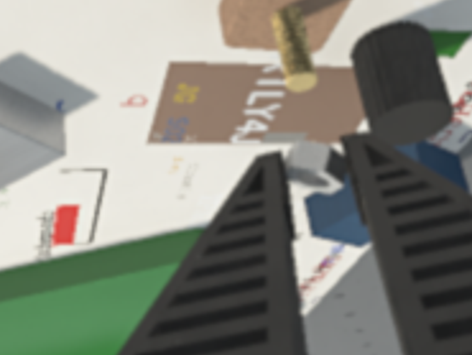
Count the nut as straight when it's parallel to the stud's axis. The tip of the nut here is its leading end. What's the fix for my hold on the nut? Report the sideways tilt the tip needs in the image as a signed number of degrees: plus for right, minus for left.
-25°

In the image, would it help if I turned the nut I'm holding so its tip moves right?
No

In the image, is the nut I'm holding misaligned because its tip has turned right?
Yes
